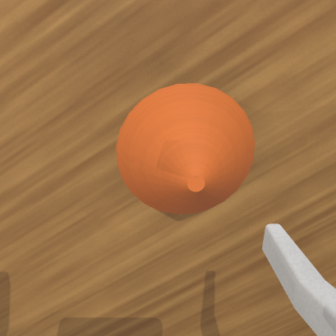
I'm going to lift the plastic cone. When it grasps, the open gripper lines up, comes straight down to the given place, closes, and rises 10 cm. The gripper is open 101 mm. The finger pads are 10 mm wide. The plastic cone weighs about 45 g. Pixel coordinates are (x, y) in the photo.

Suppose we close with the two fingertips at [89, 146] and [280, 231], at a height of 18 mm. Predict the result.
It slips out of the fingers as they lift.
